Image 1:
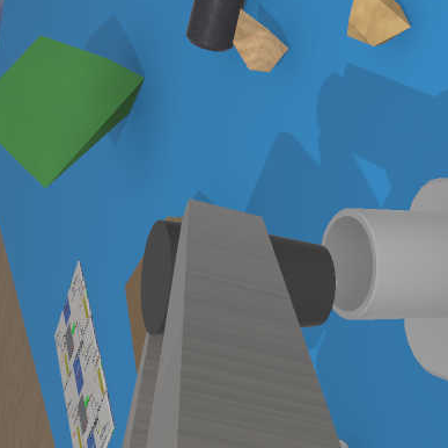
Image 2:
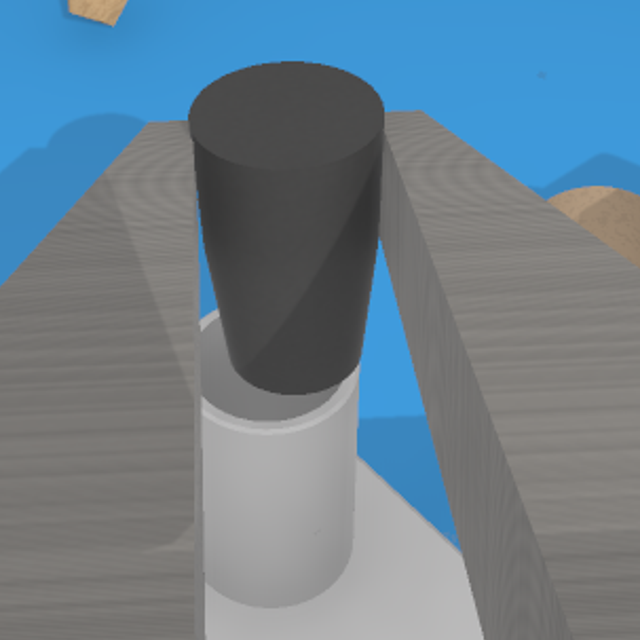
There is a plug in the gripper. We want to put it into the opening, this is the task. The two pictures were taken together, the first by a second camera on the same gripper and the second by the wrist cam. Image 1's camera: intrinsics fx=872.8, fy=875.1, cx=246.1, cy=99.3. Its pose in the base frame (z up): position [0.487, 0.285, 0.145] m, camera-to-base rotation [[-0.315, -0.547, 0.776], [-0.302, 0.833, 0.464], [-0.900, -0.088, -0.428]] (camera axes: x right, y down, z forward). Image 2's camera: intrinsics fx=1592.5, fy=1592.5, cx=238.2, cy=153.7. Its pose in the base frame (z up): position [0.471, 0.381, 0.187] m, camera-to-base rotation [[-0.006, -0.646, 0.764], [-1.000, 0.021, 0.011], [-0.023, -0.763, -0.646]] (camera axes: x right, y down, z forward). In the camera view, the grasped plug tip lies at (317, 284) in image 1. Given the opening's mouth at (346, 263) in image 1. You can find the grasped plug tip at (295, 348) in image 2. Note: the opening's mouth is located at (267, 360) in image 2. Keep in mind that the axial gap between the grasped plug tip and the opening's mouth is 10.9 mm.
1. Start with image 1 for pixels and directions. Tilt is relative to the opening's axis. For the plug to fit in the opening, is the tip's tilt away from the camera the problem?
No
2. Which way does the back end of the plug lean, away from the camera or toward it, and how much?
Away from the camera, 5 degrees.
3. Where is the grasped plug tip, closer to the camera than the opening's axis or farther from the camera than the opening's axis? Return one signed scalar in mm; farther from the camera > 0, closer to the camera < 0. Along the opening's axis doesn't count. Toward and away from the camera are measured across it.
-8
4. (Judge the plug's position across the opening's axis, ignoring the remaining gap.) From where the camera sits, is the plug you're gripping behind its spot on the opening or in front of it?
In front
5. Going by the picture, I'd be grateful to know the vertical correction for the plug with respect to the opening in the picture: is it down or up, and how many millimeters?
Up, 4 mm
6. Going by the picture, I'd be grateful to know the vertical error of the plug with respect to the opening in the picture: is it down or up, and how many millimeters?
Down, 4 mm
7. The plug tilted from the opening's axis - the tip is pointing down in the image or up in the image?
Down
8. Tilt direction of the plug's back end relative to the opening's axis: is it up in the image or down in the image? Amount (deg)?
3° up
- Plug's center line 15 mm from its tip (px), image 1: (235, 280)
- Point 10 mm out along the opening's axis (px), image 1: (299, 262)
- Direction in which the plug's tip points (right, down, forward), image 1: [0.93, 0.12, 0.34]
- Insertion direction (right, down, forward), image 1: [0.90, 0.09, 0.43]
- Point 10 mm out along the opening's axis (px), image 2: (266, 296)
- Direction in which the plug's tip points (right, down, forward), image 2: [0.05, 0.82, 0.57]
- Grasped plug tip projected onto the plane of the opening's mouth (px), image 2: (295, 419)
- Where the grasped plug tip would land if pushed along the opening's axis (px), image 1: (371, 284)
